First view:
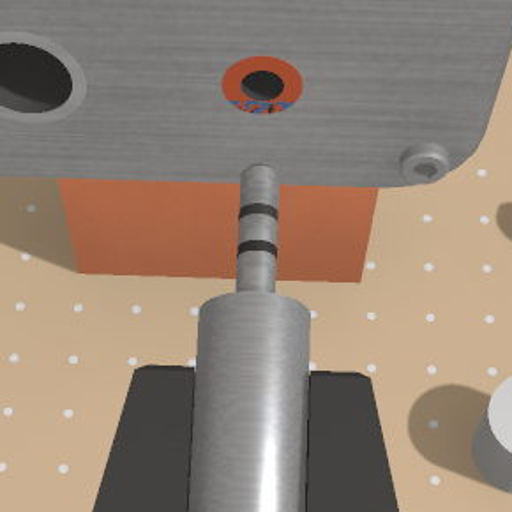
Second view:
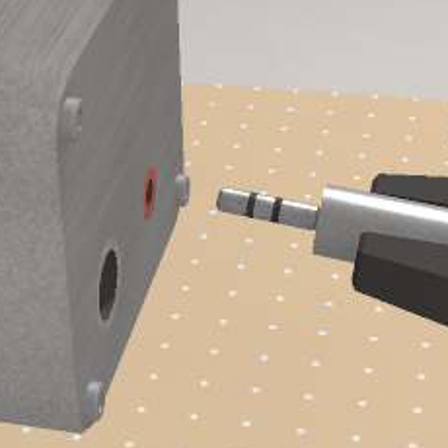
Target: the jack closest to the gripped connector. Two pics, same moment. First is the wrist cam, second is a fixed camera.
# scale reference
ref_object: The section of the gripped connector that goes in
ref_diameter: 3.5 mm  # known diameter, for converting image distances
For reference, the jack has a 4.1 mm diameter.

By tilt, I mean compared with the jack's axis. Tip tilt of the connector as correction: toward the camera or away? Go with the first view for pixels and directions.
As correction, the tip should be tilted 7° away from the camera.
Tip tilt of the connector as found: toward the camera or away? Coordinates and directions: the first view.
As found, the tip is tilted 7° toward the camera.
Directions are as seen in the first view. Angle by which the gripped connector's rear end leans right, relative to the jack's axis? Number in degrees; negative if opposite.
0
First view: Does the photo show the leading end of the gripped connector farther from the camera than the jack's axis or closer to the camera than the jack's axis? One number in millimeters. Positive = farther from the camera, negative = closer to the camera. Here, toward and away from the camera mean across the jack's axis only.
0
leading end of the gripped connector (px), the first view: x=260, y=170
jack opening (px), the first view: x=262, y=85
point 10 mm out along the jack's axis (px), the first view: x=258, y=174
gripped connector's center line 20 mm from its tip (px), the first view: x=251, y=379
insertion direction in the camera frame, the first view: [0.05, -0.94, 0.35]
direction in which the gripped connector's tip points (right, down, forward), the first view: [0.05, -0.97, 0.22]
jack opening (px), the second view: x=149, y=193
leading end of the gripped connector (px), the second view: x=218, y=198
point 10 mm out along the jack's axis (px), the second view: x=219, y=200
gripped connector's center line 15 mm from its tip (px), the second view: x=326, y=220
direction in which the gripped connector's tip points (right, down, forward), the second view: [-0.95, -0.19, 0.24]
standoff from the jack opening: 10 mm
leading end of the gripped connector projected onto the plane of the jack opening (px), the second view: x=149, y=191
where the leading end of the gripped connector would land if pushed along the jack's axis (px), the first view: x=263, y=84
